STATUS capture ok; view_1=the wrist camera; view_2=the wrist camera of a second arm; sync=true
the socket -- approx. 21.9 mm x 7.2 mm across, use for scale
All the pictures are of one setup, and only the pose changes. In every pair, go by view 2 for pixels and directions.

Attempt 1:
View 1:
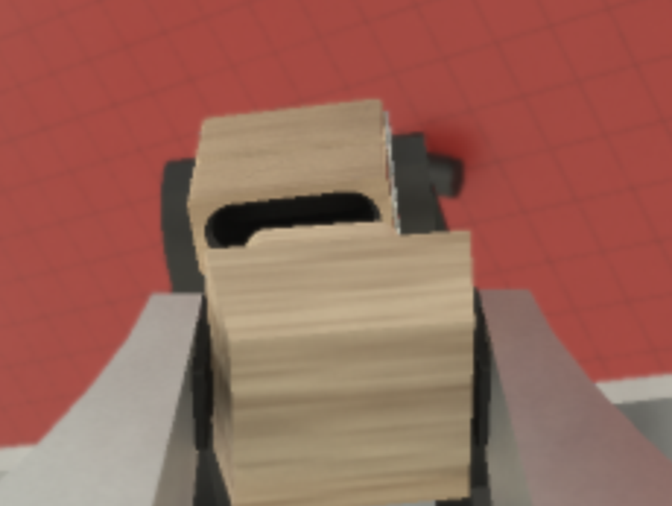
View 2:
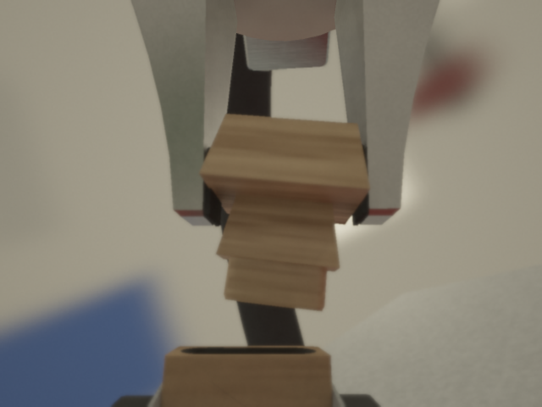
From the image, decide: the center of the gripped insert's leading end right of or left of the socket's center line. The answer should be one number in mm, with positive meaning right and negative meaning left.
4

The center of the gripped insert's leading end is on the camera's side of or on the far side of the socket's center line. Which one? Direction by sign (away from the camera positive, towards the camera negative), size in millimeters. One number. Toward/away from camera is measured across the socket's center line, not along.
2

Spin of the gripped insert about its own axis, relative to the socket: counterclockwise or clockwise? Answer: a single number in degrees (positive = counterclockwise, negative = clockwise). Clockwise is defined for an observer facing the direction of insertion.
-6.8
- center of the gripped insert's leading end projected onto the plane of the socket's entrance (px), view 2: (272, 348)

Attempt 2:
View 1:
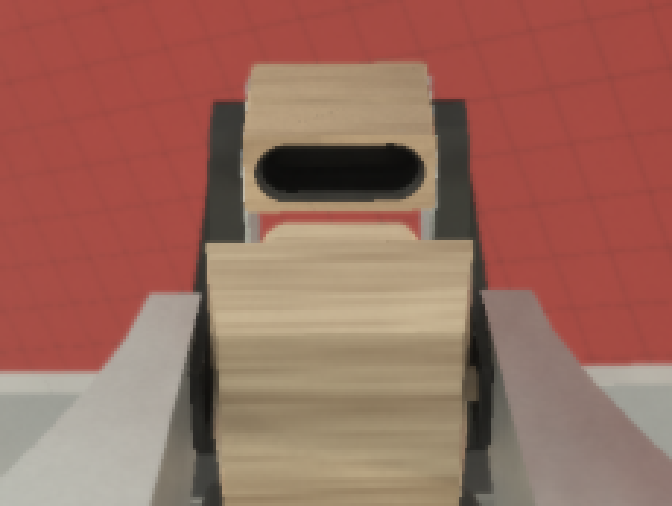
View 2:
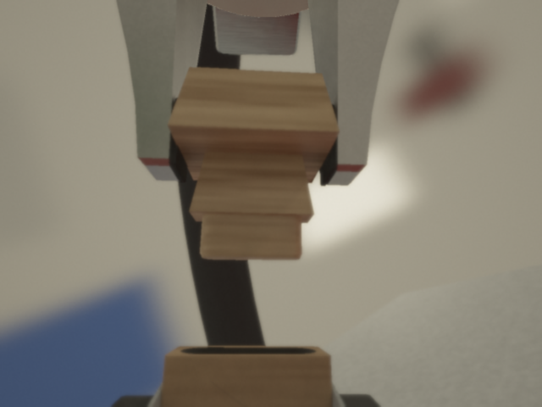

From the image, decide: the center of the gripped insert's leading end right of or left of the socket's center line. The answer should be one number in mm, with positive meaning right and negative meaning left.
0

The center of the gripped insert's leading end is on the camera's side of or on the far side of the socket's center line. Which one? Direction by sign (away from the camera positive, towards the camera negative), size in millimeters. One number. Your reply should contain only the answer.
0

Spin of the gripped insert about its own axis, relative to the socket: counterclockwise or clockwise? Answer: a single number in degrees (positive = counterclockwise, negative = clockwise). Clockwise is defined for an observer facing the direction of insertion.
0.0
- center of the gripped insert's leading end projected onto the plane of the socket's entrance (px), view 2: (249, 350)
